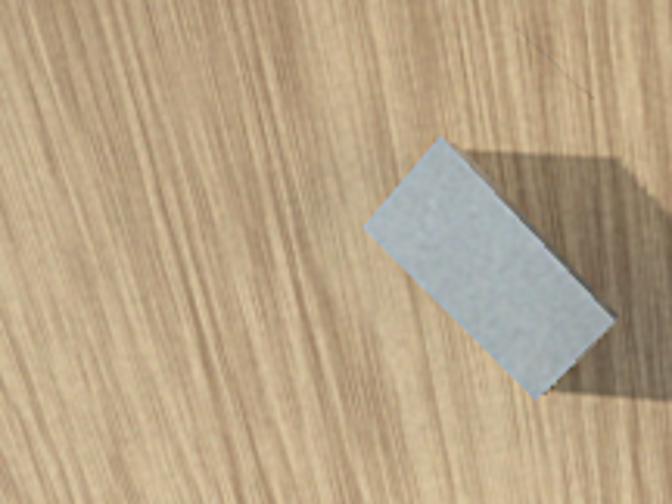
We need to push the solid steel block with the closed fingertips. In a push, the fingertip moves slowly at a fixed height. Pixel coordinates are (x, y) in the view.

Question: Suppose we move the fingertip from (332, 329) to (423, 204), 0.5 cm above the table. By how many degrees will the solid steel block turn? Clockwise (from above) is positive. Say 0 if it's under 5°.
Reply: 33
